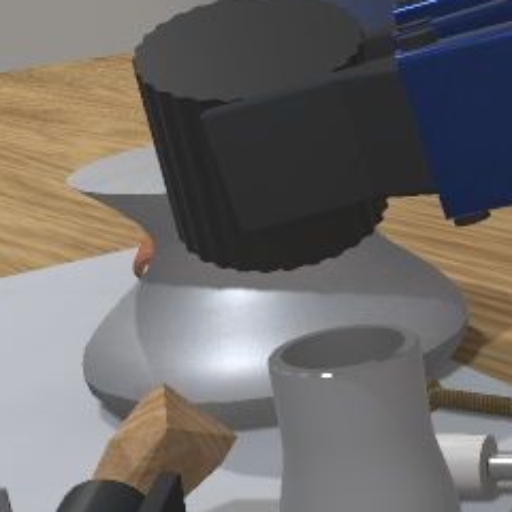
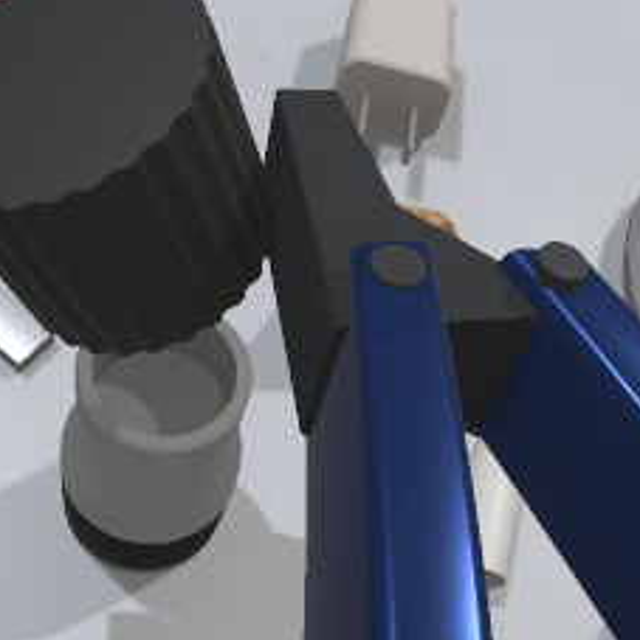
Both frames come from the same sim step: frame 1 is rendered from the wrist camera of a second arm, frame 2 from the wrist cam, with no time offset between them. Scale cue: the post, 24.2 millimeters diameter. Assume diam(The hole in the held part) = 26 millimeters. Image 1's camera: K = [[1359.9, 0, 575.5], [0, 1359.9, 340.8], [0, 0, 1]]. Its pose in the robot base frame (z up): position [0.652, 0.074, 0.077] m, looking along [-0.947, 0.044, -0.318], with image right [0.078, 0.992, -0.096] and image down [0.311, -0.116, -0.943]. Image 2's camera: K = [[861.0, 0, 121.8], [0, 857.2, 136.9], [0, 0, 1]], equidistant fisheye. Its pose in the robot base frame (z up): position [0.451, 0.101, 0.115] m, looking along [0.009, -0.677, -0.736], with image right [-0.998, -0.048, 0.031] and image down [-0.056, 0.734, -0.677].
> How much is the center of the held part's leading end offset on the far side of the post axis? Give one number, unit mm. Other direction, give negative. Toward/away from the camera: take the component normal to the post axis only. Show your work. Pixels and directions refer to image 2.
Image 2: bottom at [142, 234], post at [164, 369]
Image 1: bottom at [283, 210], post at [343, 347]
Let g be the gap along the axis, d the offset away from image 2's camera, and s the offset to the right in image 2
s ≈ -4.7 mm
In image 2 it looks 15.0 mm out along the axis: 0.46 g + 0.89 d + 0.04 s = 15.0
In image 1 it looks 21.7 mm out along the axis: 0.95 g + 0.06 d + 0.29 s = 21.7
Solving: g = 24.0 mm, d = 4.7 mm
So: 4.7
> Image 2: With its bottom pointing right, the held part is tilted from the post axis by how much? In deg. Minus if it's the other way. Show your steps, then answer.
Bottom at [142, 234]
20 mm back along its center line: [78, 123]
If it were straight, that would be at [152, 114]
The difference has a component of 72.5 px left
At about 10.16 px/mm, that's 72.5 / 10.16 = 7.1 mm
Its upper end leans asin(7.1 / 20) = 21° that way, so its bottom points right
So: 21
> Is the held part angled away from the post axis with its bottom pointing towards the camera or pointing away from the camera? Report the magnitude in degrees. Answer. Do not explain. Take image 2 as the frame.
3° away
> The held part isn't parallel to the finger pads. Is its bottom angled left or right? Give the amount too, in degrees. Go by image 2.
21° right
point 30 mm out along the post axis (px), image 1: [314, 161]
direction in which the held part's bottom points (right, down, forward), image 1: [0.04, 0.77, 0.64]
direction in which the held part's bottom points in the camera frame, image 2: [0.33, 0.63, 0.70]
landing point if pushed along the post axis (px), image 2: [133, 335]
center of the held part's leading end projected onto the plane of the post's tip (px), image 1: [308, 359]
